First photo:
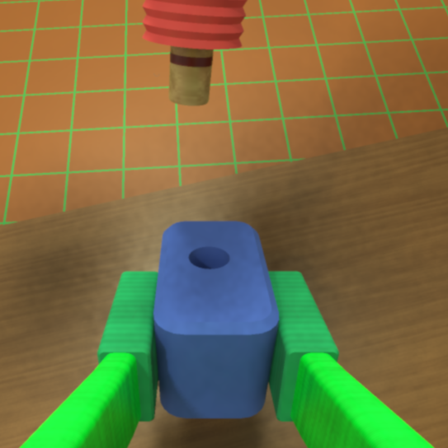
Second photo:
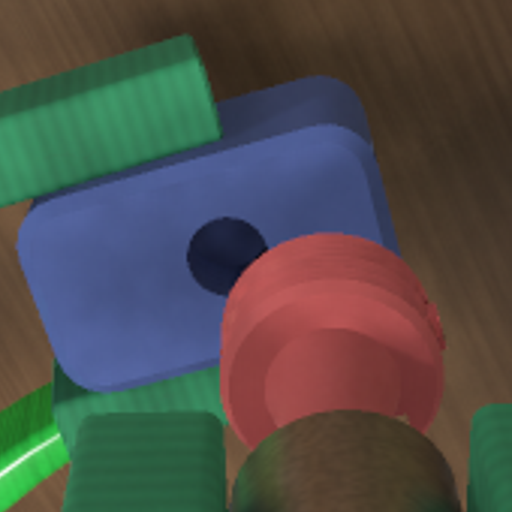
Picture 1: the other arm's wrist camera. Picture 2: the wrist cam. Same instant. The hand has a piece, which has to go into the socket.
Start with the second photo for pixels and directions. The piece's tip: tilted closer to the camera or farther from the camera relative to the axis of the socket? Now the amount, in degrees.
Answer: Closer, 4°

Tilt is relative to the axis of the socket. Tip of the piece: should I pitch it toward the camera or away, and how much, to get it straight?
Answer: Away, 4°

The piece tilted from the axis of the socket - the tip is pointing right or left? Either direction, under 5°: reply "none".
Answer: none

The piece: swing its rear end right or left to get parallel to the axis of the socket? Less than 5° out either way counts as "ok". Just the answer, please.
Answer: ok

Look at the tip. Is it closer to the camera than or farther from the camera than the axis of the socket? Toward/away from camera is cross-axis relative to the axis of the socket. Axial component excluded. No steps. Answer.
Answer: Closer

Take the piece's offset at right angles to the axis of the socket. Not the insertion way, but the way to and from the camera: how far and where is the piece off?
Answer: 7.1 mm too close to the camera
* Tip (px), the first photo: [188, 100]
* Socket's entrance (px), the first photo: [209, 257]
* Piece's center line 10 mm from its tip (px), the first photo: [192, 42]
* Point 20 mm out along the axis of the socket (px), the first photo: [211, 169]
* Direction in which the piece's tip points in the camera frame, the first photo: [-0.07, 0.79, 0.61]
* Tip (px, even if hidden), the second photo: [322, 284]
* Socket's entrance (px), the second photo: [228, 257]
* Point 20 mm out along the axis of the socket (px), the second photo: [223, 321]
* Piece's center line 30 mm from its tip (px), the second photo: [338, 448]
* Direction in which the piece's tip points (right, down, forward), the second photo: [-0.03, -0.55, 0.83]
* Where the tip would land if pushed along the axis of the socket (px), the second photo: [313, 193]
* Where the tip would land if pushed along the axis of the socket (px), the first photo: [189, 232]
